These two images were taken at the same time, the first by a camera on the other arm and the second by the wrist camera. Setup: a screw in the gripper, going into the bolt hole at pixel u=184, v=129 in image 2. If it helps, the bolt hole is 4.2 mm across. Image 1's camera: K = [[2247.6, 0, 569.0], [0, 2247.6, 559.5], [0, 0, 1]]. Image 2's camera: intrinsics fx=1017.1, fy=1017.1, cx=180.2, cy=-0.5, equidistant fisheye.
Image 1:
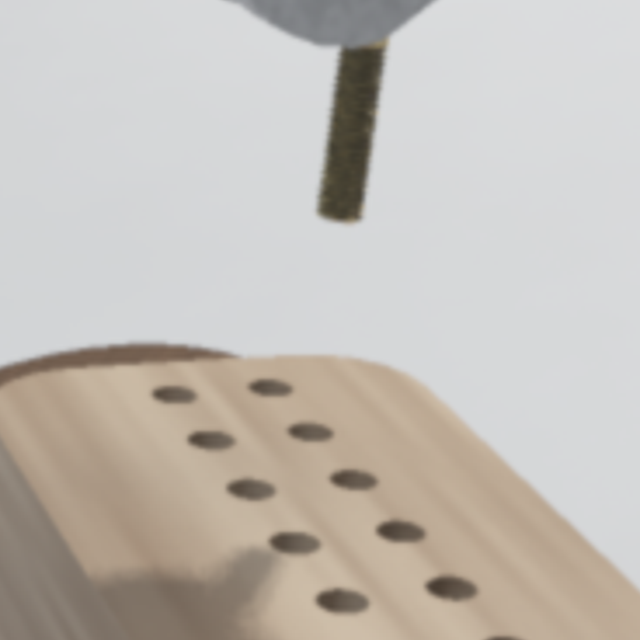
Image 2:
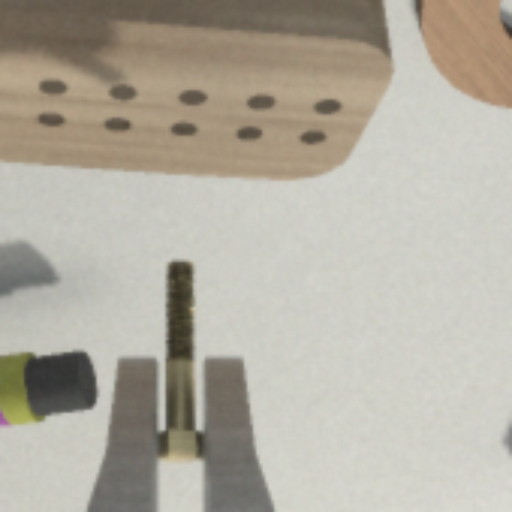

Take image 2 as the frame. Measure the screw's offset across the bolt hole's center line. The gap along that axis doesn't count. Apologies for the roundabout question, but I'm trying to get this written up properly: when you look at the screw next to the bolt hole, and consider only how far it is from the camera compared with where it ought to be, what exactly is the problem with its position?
It's too close to the camera
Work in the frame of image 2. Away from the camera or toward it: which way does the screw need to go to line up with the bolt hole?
away
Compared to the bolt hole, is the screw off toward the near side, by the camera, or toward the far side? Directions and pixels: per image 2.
Toward the near side, 4 mm.
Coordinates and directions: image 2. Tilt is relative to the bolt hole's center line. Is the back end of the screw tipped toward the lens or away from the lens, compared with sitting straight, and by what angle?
Away from the lens, 4°
